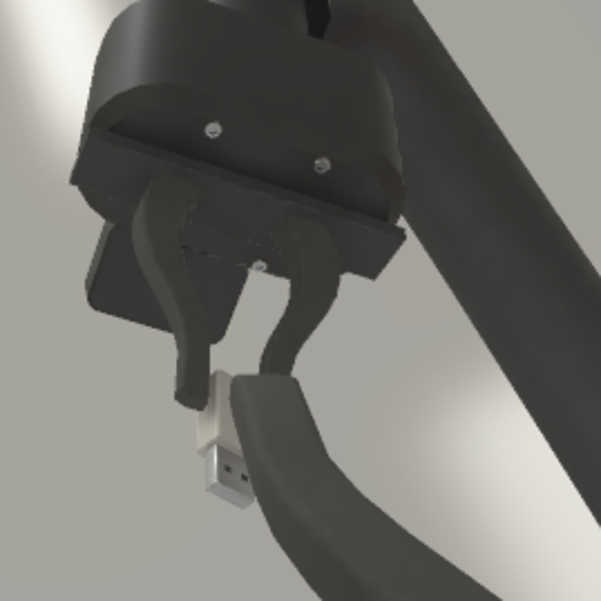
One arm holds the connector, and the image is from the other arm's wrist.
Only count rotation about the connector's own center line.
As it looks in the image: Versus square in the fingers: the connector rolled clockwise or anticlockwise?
Clockwise

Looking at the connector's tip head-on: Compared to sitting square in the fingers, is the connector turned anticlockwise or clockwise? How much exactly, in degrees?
Clockwise, 17.3°
